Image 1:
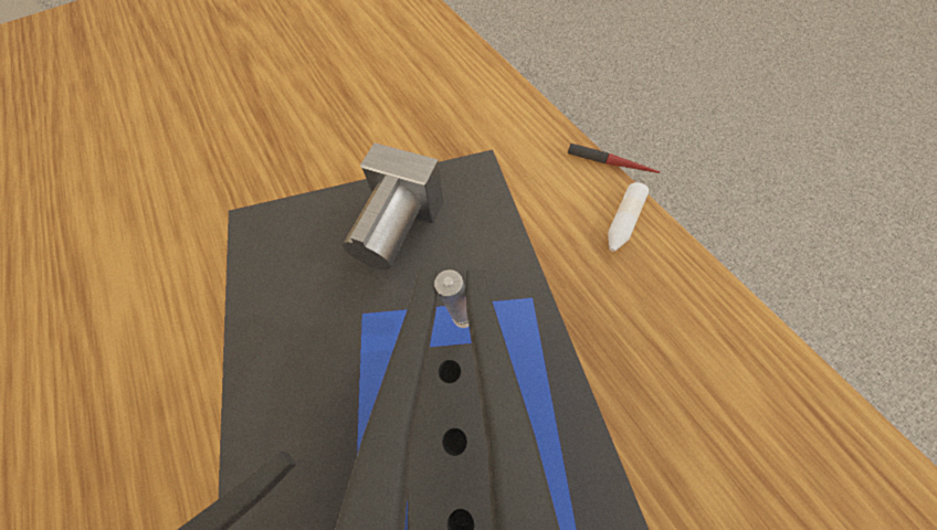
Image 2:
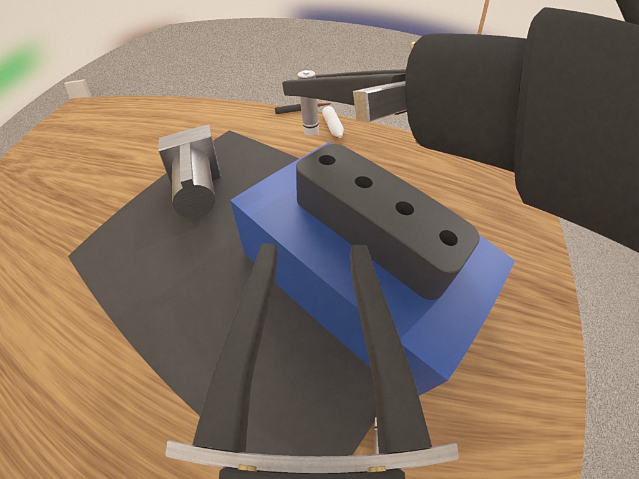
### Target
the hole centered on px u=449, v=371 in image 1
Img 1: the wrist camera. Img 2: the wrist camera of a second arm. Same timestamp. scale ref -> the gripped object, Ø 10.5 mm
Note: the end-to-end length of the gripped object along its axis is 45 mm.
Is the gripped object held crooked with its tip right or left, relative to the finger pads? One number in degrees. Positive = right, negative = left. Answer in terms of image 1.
10
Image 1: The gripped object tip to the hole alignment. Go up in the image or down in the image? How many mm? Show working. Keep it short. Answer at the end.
Tip at [463, 317], hole at [449, 371]
Gap along the axis ≈ 7.1 mm
Pushed straight in, it lands at [464, 321]
Its miss has a component of 49.6 px up in the image
Scale that way ≈ 2.06 px/mm
Offset = 49.6 / 2.06 = 24.1 mm
Answer: Down, 24.1 mm
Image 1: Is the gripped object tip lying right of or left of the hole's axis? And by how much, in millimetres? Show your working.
Tip at [463, 317], hole at [449, 371]
Gap along the axis ≈ 7.1 mm
Pushed straight in, it lands at [464, 321]
Its miss has a component of 14.6 px right
Scale that way ≈ 2.05 px/mm
Offset = 14.6 / 2.05 = 7.1 mm
Answer: Right, 7.1 mm
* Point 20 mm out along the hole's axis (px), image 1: [446, 363]
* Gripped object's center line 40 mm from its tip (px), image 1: [450, 286]
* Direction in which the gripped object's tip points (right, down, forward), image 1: [0.15, 0.43, 0.89]
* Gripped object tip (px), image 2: [311, 131]
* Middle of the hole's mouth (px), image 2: [327, 159]
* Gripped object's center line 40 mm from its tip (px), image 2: [306, 79]
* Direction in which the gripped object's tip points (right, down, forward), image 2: [0.05, 0.56, 0.83]
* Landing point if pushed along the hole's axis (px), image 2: [311, 140]
